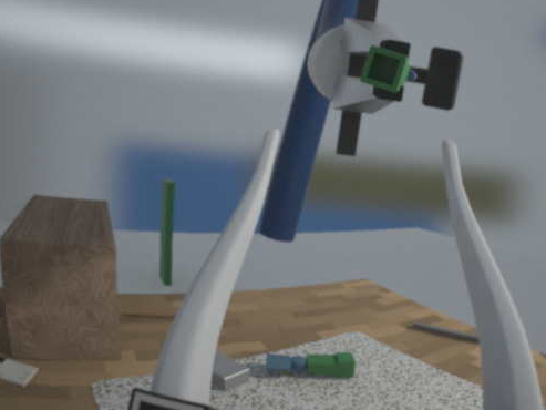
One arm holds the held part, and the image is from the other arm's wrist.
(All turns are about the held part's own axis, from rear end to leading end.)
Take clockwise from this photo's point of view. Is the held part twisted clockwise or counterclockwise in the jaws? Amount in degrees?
Clockwise, 9°
